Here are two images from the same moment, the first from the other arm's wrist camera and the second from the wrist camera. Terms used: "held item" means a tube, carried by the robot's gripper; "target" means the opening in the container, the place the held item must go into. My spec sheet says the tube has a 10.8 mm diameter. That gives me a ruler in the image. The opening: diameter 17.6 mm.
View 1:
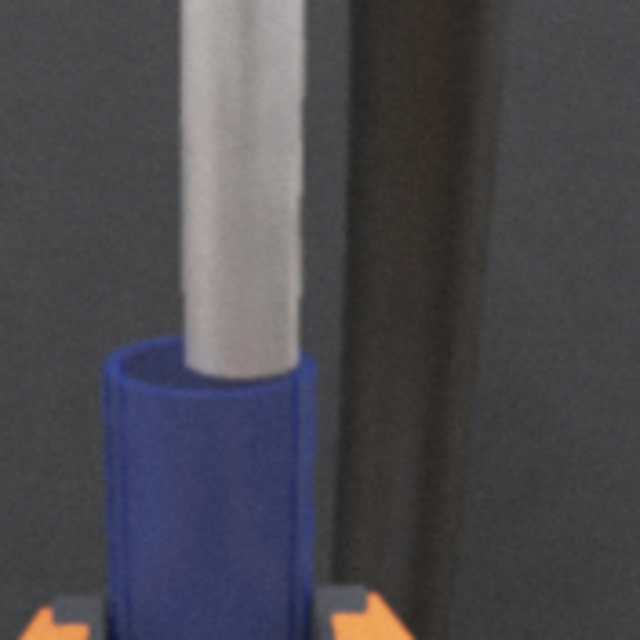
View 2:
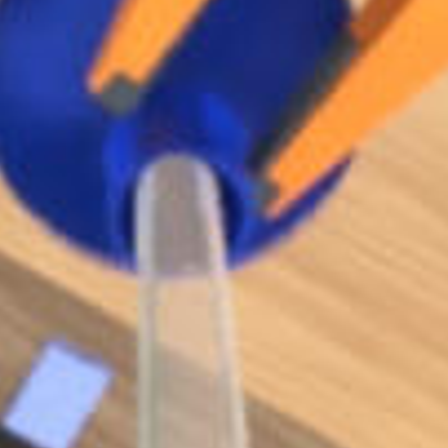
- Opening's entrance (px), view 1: (209, 363)
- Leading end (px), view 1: (241, 360)
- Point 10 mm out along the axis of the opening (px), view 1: (208, 263)
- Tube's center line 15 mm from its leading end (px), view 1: (242, 204)
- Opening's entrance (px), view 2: (181, 218)
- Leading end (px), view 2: (177, 191)
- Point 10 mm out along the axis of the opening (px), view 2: (182, 243)
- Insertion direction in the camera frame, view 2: [-0.04, -0.48, 0.88]
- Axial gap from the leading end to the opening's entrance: 1.2 mm
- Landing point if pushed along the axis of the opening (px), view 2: (176, 189)
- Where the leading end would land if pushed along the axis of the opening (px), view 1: (241, 372)

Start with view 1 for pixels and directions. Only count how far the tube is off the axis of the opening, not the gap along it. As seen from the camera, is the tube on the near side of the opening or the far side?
near

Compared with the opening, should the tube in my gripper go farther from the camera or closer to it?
It should go farther from the camera.

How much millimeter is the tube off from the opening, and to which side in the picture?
3.1 mm to the right

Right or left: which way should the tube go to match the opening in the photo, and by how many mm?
Left, 3.1 mm

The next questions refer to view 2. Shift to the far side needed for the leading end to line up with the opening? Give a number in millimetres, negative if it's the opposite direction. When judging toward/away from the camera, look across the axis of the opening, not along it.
4.3

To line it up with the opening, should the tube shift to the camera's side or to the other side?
the other side
